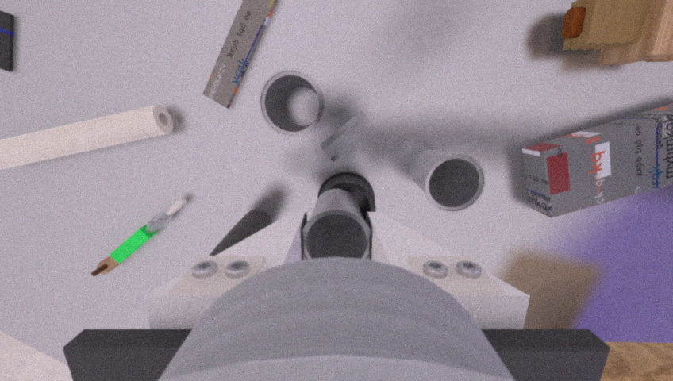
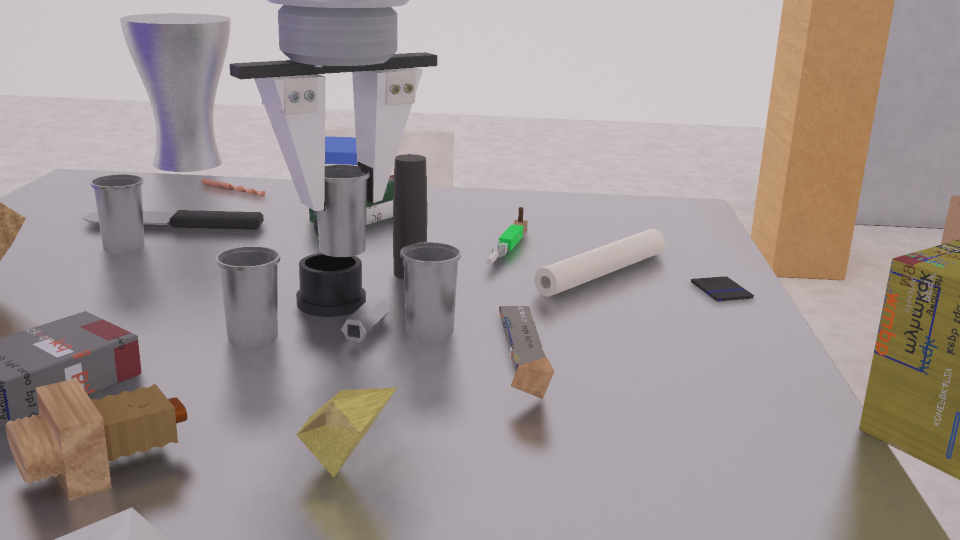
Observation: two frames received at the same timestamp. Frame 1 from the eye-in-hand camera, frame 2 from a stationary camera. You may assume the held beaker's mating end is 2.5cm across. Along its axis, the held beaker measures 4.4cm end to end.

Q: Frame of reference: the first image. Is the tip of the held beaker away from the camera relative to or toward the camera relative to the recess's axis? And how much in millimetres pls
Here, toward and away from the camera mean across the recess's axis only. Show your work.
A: The first image: tip at (336, 209), recess at (347, 209)
The second image: tip at (342, 249), recess at (330, 262)
Let g be the gap along the axis, d the offset away from the first image's camera, and s the offset to the right in the first image
s ≈ -6.2 mm
In the first image it looks -0.5 mm out along the axis: 0.33 g + 0.94 d + 0.05 s = -0.5
In the second image it looks 6.8 mm out along the axis: 0.94 g + 0.3 d - 0.17 s = 6.8
Solving: g = 7.0 mm, d = -2.6 mm
Answer: Toward, 2.6 mm
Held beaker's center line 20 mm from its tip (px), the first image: (336, 223)
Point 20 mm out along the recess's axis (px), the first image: (348, 222)
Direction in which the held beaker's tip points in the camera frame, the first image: [0.00, -0.27, 0.96]
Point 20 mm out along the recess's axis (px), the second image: (329, 227)
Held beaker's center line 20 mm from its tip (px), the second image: (341, 214)
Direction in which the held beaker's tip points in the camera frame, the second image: [-0.03, 0.94, 0.35]
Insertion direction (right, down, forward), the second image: [-0.03, 0.94, 0.35]
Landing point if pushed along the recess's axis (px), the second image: (342, 261)
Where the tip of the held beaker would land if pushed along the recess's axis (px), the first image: (336, 205)
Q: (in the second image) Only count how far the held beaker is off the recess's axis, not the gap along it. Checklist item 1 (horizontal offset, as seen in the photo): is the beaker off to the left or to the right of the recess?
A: Right
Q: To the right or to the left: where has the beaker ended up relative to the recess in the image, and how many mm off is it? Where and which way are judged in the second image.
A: To the right, 6.7 mm
